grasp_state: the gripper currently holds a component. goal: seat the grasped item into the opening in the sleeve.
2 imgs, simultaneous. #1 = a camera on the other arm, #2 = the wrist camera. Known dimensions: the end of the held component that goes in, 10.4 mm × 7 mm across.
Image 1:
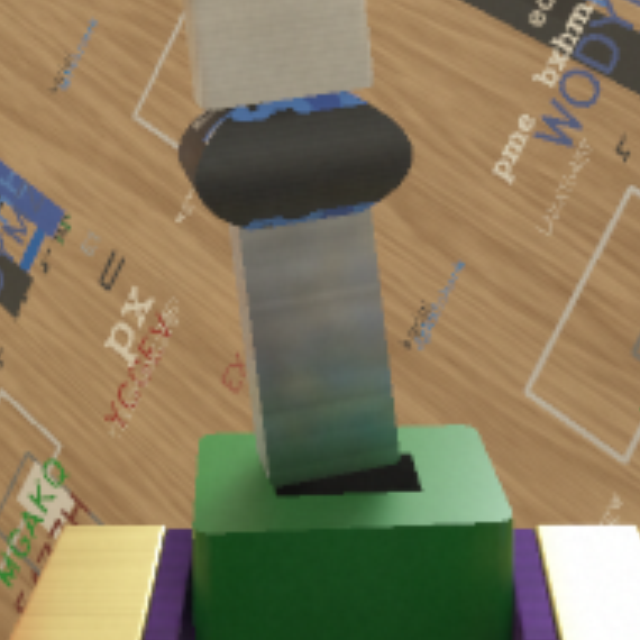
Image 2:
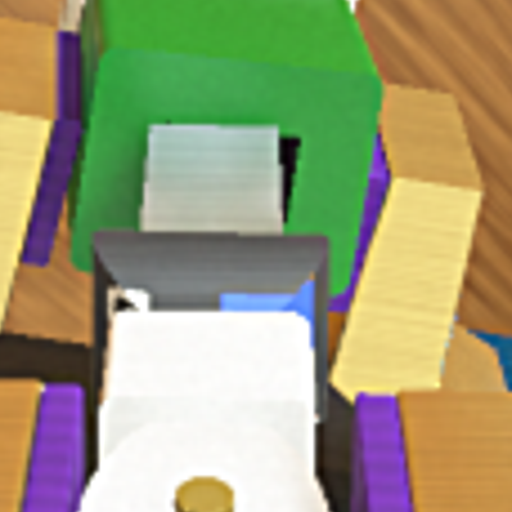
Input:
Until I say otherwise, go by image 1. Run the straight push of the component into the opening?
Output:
Not yet. Swing the component's back end 6.0° right, pivoting on its tip. Turn it 7.9° clockwise, as seen from its back end. Shift the component 1.4 mm right and 1.1 mm to the near side. Then push it straight in.

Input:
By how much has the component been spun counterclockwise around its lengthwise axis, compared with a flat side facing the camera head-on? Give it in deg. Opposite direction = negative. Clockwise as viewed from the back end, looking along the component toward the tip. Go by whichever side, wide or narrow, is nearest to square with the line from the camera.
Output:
8.6
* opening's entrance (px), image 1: [345, 474]
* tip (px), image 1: [327, 460]
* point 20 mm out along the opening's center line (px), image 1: [343, 227]
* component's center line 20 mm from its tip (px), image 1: [298, 217]
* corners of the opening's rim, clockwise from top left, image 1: [273, 458], [411, 453], [422, 491], [275, 496]
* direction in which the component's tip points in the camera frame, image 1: [0.12, 0.99, 0.08]
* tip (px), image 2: [213, 163]
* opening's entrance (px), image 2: [226, 173]
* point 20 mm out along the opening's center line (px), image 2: [253, 302]
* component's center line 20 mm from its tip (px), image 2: [210, 288]
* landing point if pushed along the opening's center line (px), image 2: [212, 158]
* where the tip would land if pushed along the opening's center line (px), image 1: [328, 469]
